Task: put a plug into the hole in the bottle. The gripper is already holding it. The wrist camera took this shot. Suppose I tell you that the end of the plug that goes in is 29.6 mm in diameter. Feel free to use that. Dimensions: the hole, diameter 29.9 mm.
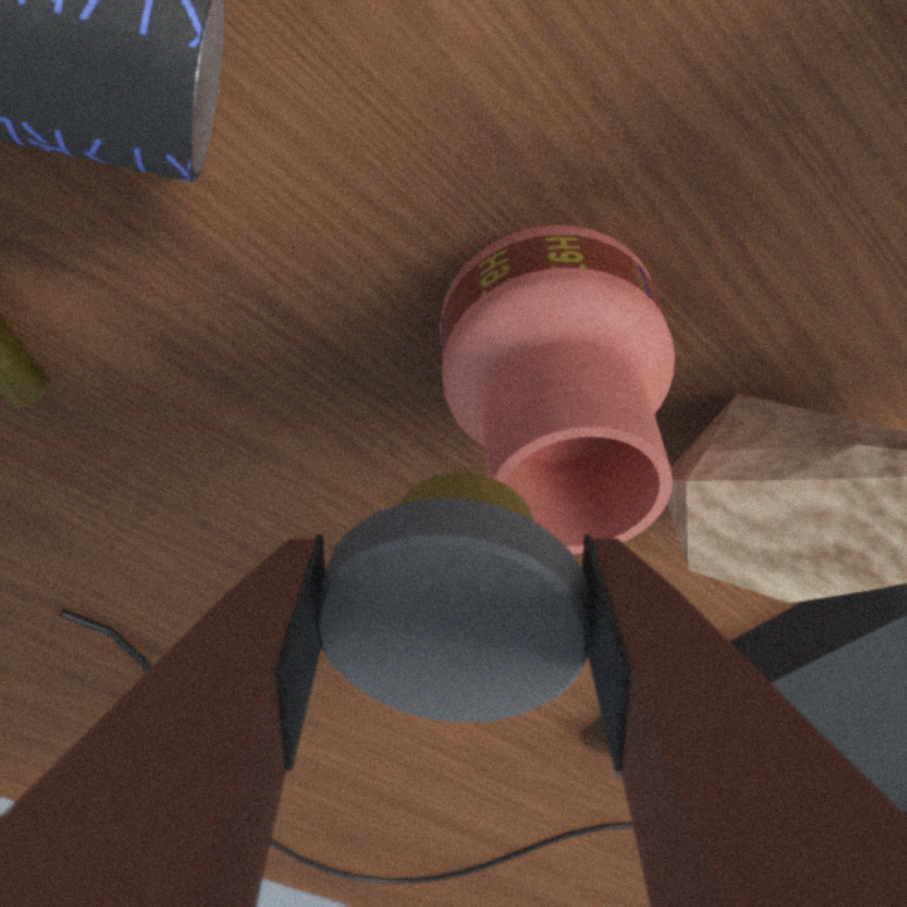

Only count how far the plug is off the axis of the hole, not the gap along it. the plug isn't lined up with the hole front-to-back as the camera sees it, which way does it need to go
back, away from the camera
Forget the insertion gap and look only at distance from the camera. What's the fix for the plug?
Move it away from the camera.
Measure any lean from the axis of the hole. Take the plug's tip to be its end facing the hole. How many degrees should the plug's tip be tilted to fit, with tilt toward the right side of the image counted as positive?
-6°
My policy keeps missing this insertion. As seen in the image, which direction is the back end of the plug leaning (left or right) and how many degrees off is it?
Left, 6 degrees
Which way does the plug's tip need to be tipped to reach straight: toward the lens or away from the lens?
Toward the lens, by 7°.
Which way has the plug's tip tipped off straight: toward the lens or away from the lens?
Away from the lens, by 7°.
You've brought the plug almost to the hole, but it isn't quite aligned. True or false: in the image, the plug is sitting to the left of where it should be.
True
